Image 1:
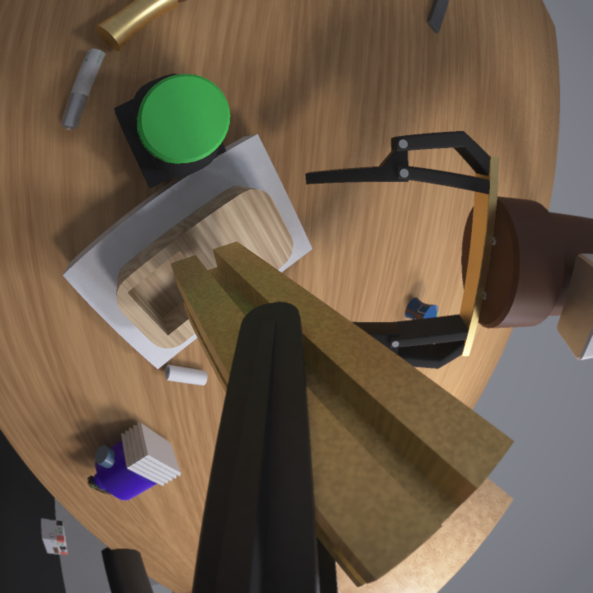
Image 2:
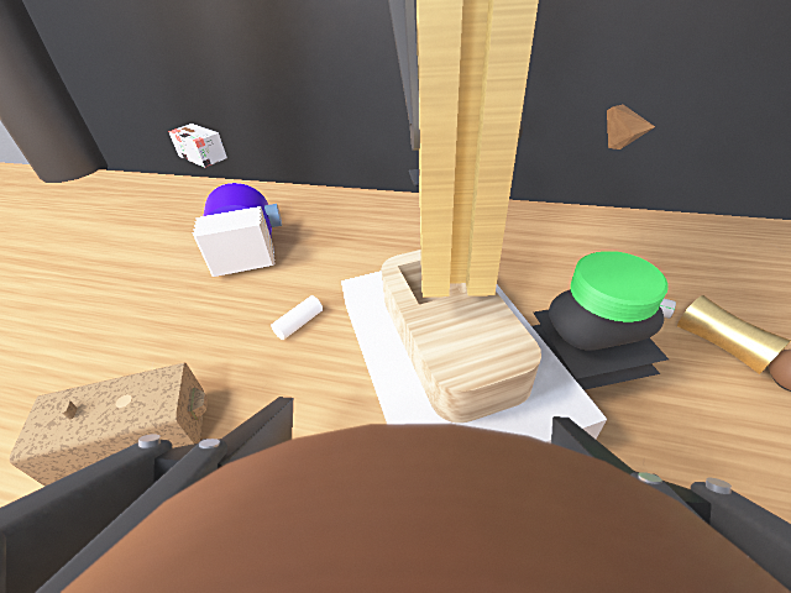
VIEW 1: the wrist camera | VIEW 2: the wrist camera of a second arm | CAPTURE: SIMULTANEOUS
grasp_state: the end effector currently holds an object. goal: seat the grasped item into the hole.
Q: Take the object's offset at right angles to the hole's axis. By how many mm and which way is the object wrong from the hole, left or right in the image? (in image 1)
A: 19 mm right
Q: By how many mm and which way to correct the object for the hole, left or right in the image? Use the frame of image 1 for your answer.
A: 19 mm left
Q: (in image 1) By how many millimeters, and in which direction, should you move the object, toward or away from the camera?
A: 3 mm away from the camera
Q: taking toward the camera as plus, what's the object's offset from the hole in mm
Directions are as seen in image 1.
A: +3 mm
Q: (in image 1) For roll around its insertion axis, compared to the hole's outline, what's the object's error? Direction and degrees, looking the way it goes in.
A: Clockwise 19°
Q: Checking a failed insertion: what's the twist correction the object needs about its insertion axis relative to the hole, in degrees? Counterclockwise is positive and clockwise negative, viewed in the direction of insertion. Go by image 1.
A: 19°
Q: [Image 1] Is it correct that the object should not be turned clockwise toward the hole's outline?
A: Yes
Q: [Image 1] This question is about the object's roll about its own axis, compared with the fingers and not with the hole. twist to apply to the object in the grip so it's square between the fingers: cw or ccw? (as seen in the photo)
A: ccw
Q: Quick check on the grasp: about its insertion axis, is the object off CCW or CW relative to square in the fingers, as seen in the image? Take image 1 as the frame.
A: CW
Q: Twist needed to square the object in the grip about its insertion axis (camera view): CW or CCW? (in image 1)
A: CCW
